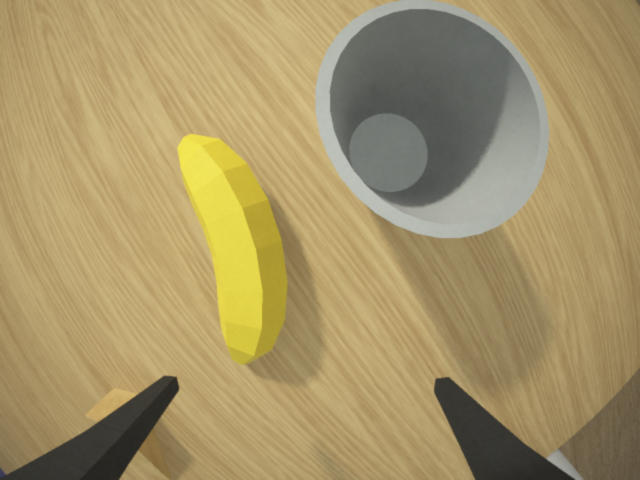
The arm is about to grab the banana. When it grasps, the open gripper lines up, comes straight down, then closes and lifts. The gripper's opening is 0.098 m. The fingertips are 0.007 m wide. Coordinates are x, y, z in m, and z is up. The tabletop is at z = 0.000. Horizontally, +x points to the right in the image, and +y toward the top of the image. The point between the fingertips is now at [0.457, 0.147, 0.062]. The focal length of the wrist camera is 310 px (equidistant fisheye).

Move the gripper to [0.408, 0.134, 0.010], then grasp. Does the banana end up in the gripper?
No.

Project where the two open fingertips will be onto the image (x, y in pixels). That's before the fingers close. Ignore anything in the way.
[147, 343] and [310, 353]
